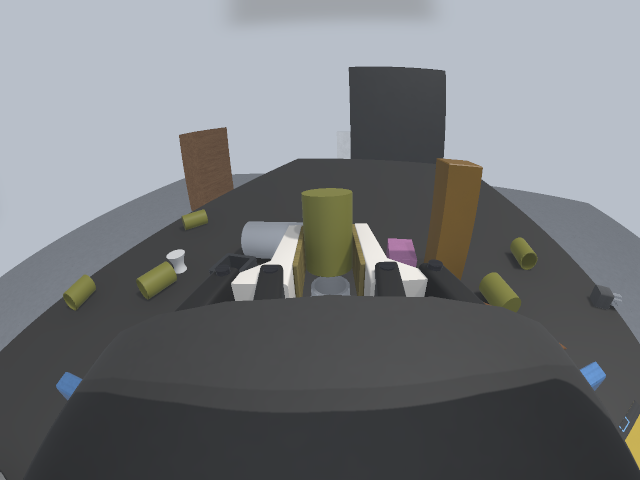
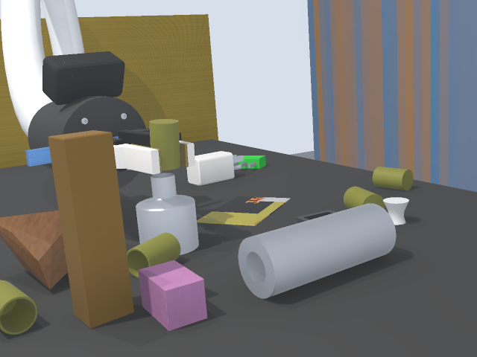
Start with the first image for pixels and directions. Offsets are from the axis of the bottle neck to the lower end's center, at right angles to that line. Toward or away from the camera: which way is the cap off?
Away from the camera

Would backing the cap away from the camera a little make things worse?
Yes

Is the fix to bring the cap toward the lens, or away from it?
Toward the lens, 4.8 mm.

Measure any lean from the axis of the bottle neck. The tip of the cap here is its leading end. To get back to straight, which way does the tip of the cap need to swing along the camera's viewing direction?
Away from the camera

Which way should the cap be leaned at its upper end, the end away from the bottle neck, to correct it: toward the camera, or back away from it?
Toward the camera
